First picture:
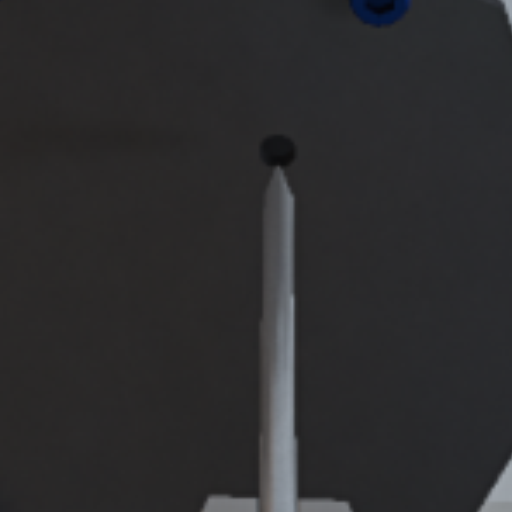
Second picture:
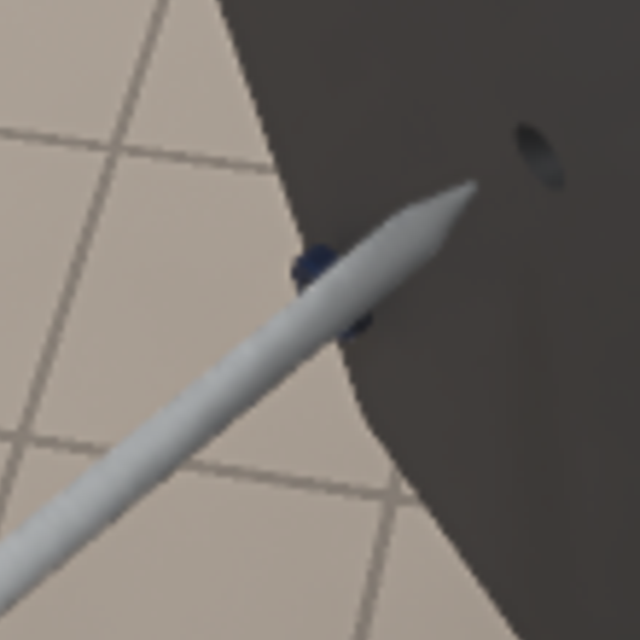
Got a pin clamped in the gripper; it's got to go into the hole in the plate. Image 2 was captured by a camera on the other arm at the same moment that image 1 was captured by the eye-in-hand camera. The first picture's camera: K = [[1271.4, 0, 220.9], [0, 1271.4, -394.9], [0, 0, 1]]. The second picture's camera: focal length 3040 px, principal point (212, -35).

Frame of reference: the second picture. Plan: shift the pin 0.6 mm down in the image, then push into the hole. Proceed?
Not yet. Tilt the pin's tail end 6.4° up in the image and 3.1° farther from the camera, pivoting on its leading end. Then make that move, and push it straight in.
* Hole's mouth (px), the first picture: (277, 151)
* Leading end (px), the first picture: (278, 167)
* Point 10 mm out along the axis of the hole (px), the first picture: (279, 210)
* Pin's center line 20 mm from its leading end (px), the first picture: (277, 322)
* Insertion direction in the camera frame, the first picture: [0.03, -0.20, 0.98]
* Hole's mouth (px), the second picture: (539, 157)
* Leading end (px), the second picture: (475, 185)
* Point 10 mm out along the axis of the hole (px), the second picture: (397, 248)
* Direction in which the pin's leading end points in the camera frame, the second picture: [0.73, -0.55, 0.41]
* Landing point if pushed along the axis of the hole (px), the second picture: (530, 149)
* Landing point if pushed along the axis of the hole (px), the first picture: (277, 145)
